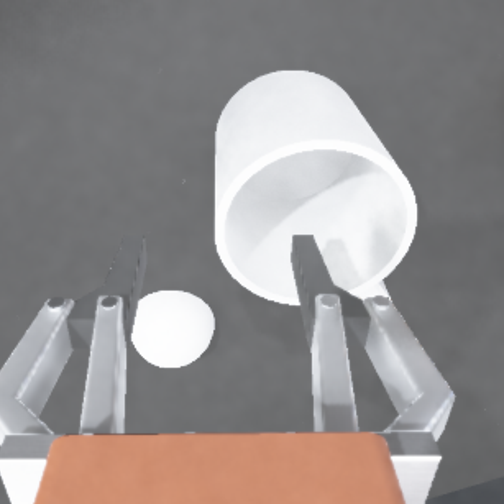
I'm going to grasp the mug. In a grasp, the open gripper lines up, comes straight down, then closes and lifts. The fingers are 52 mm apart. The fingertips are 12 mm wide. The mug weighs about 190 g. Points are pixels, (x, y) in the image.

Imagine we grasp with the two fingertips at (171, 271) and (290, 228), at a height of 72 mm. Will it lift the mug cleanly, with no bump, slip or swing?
Yes
